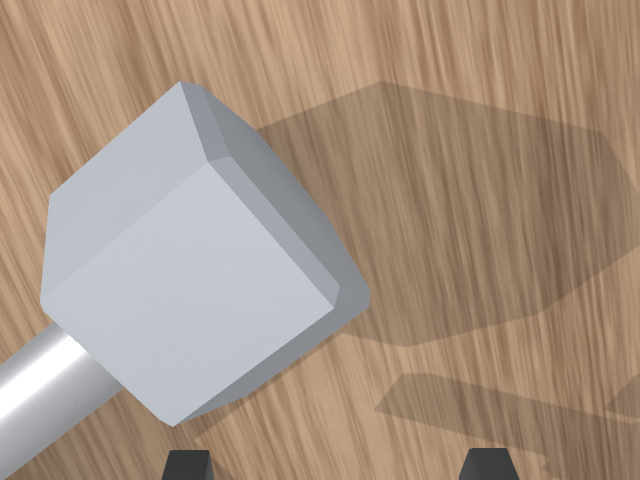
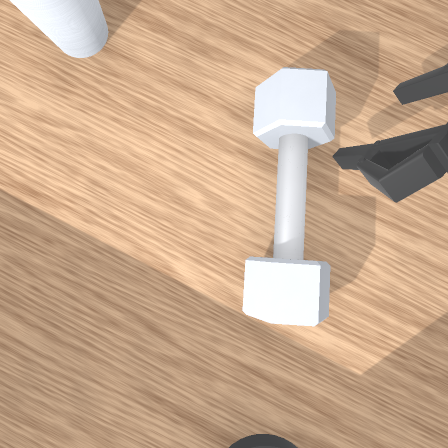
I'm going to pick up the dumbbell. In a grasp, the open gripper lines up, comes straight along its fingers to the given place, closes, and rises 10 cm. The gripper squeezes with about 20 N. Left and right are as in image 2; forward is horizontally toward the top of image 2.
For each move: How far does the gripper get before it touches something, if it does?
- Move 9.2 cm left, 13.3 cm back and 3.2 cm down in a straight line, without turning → About 3.6 cm
